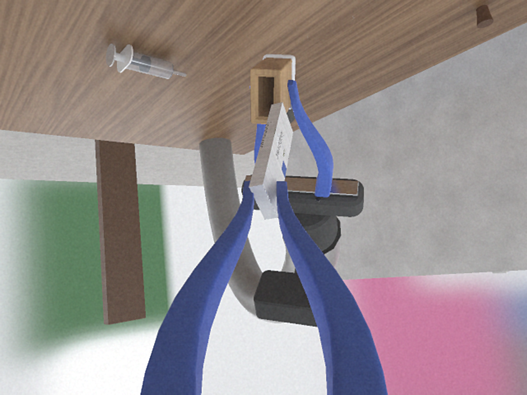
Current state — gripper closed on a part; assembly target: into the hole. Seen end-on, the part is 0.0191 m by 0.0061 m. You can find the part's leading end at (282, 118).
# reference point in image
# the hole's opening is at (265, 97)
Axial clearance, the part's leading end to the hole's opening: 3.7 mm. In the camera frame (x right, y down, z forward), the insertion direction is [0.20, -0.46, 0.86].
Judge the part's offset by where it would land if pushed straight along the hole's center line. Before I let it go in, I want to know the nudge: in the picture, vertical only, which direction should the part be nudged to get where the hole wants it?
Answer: Up
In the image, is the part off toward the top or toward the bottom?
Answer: Bottom
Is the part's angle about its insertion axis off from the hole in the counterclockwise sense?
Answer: Yes.
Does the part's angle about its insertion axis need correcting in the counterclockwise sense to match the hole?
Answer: No.
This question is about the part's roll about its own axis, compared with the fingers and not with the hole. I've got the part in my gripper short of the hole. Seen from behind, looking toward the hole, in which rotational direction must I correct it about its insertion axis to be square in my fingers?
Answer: Clockwise
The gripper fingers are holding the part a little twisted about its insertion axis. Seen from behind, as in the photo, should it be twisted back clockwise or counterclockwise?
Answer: Clockwise
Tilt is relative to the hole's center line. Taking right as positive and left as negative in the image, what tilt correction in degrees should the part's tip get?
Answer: 3°
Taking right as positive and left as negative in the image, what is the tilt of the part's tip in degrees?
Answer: -3°
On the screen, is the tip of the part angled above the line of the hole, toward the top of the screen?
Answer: Yes
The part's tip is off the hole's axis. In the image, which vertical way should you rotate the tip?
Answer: Down
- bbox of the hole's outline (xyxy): [257, 76, 273, 118]
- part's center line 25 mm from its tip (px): (276, 144)
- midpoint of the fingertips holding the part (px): (265, 184)
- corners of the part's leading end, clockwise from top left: (271, 104), (282, 101), (293, 132), (282, 134)
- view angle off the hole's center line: 18 degrees
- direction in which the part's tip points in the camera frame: [0.14, -0.67, 0.73]
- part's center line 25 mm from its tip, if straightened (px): (273, 133)
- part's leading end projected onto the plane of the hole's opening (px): (283, 116)
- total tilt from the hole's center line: 14 degrees
